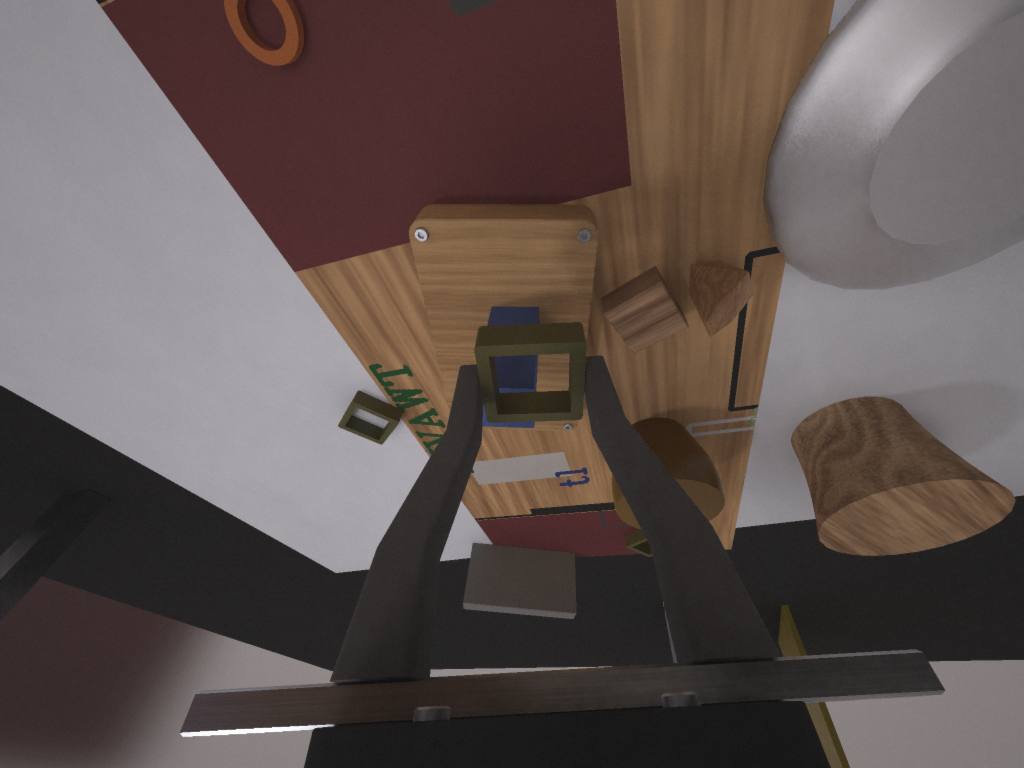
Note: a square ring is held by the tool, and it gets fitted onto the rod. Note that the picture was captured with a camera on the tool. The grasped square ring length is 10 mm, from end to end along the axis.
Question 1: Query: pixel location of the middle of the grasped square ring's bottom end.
(532, 364)

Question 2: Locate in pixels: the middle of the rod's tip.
(505, 408)

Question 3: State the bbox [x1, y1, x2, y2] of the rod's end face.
[473, 387, 534, 428]

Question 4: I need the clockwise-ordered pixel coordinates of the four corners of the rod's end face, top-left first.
(473, 387), (533, 388), (534, 428), (479, 426)

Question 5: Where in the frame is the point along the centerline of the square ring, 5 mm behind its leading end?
(532, 375)

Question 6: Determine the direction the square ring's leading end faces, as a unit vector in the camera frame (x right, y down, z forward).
[0.01, -0.66, 0.75]

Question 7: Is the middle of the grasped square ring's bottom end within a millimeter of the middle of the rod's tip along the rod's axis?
No

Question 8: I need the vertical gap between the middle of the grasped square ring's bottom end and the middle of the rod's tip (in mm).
4.4 mm

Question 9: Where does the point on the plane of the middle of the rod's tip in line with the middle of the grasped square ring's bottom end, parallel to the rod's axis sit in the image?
(532, 355)

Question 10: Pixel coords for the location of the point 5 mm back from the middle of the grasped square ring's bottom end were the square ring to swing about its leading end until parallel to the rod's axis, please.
(531, 375)

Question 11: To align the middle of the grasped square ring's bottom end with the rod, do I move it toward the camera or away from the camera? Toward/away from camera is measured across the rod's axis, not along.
Away

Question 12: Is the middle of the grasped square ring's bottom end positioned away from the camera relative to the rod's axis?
No

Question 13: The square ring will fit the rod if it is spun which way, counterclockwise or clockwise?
clockwise

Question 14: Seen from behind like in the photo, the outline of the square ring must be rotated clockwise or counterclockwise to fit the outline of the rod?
clockwise

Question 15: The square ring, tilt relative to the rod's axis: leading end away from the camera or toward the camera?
Away

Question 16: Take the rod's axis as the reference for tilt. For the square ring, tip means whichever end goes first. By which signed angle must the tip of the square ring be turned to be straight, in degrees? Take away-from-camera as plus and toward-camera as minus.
-3°
